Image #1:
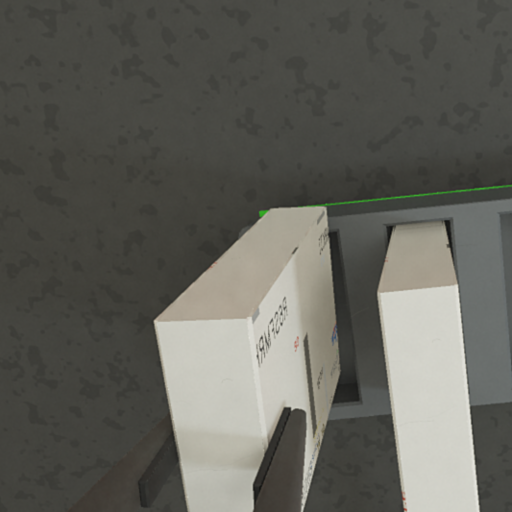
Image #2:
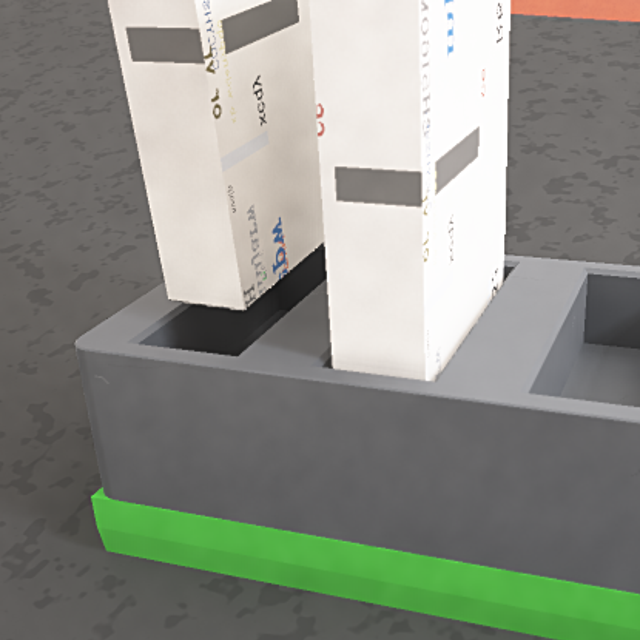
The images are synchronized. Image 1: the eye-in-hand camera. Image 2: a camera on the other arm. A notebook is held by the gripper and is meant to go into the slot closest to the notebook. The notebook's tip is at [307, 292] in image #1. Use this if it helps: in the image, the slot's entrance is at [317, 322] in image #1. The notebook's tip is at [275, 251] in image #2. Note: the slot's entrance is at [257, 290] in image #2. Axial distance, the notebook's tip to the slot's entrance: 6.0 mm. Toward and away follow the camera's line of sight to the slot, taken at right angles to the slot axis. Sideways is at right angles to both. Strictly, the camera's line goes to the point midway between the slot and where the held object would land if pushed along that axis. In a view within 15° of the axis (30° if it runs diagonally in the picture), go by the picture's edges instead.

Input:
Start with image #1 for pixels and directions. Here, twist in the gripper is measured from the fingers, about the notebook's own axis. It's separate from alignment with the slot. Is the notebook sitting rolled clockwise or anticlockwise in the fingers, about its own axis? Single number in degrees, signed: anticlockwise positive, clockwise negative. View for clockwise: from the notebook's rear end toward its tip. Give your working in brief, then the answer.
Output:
Across its tip, its midline runs from [283, 293] to [331, 291]
Square in the fingers, that would run from [282, 291] to [331, 293]
So it's rolled about 4° anticlockwise
Final answer: +4
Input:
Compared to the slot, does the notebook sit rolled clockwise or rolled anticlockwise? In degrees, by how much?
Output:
4° clockwise
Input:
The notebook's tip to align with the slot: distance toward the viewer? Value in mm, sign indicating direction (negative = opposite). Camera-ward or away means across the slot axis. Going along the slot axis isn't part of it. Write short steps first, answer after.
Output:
Image #1: tip at [307, 292], slot at [317, 322]
Image #2: tip at [275, 251], slot at [257, 290]
Let g be the gap along the axis, d the offset away from image #1's camera, and s the offset to the right in image #1
s ≈ -10.8 mm
In image #1 it looks -10.2 mm out along the axis: 0.35 g + 0.94 d + 0.05 s = -10.2
In image #2 it looks 10.9 mm out along the axis: 0.94 g - 0.15 d - 0.32 s = 10.9
Solving: g = 5.9 mm, d = -12.5 mm
Final answer: -12.5
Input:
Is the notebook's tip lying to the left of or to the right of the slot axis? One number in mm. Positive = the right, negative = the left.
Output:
-10.8
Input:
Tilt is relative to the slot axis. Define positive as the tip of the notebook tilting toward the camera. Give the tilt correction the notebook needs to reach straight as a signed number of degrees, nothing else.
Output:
-4
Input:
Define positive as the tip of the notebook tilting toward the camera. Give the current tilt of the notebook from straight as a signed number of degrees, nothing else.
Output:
4
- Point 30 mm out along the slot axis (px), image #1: [306, 345]
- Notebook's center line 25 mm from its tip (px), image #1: [296, 313]
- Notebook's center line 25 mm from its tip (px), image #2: [264, 170]
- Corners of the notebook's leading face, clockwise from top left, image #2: [173, 301], [302, 204], [362, 209], [242, 311]
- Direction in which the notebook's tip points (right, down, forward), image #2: [0.06, 0.85, 0.53]
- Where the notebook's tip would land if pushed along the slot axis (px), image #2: [277, 270]
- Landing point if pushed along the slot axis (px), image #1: [309, 289]
